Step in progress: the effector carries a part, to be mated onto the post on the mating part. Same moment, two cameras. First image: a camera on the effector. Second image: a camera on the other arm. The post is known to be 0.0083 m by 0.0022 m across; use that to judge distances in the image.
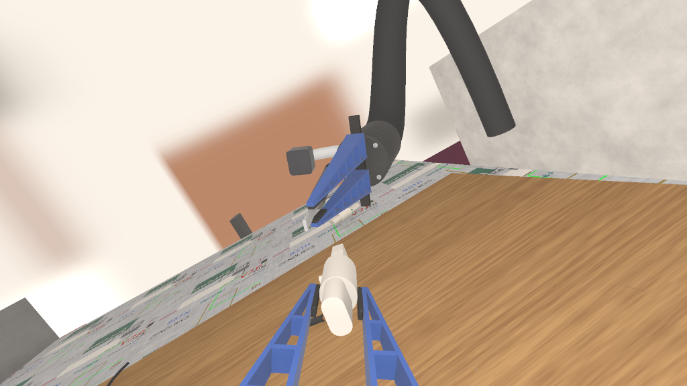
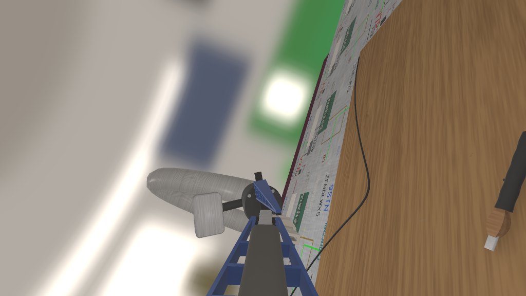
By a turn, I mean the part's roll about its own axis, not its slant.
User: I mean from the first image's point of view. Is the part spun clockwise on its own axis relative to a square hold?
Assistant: no

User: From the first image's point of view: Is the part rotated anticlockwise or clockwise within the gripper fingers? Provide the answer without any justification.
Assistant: anticlockwise

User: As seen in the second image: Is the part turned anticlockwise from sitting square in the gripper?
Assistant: no
